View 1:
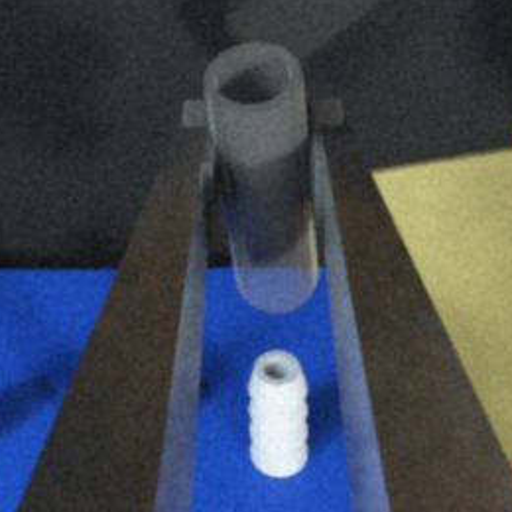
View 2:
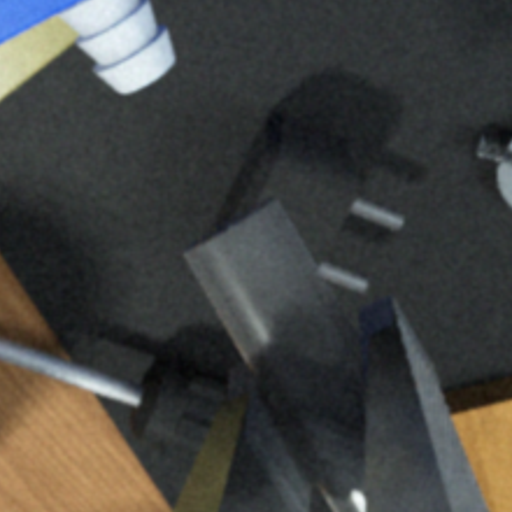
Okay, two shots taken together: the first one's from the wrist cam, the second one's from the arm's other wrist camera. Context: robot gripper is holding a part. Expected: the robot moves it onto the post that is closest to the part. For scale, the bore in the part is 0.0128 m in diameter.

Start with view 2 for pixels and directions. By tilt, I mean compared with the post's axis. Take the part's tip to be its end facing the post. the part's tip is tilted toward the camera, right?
no
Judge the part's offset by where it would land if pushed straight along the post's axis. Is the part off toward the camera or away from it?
toward
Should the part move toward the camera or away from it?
away
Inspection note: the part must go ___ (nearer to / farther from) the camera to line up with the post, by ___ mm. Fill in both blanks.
Farther from, 5 mm
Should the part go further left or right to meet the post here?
right
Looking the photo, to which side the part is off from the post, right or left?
Left
